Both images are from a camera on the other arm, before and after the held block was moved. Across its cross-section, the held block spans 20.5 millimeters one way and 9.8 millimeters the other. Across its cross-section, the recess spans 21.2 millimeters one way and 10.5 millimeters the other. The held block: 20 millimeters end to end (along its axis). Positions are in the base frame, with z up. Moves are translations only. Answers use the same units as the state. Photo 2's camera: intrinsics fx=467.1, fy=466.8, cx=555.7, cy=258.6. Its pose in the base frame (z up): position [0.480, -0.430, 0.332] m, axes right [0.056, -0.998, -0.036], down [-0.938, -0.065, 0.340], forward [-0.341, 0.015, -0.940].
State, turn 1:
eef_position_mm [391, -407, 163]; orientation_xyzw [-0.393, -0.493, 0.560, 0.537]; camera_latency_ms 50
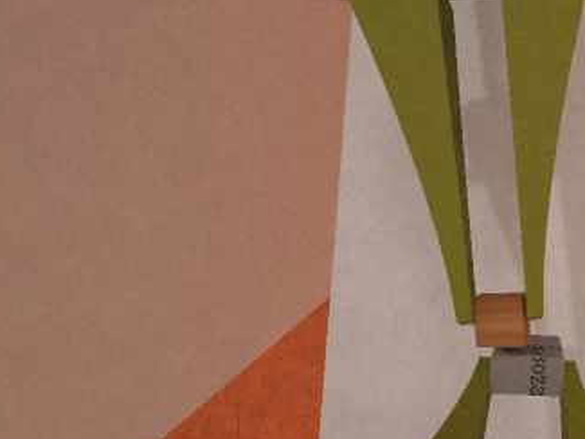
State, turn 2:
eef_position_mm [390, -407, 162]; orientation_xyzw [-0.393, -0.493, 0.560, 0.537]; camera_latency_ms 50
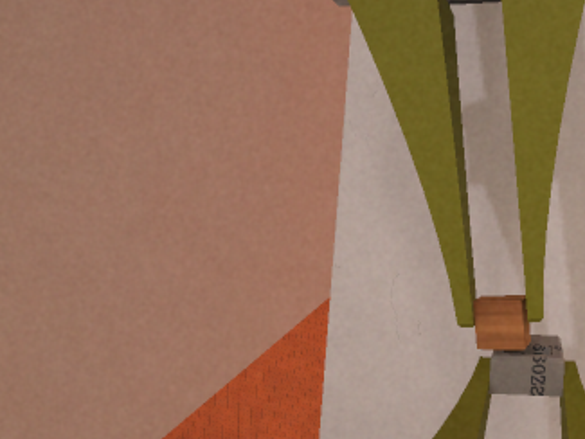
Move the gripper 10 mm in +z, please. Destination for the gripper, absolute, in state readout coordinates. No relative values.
[390, -407, 172]

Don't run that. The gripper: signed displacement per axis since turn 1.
[-1, 0, -1]

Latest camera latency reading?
50 ms
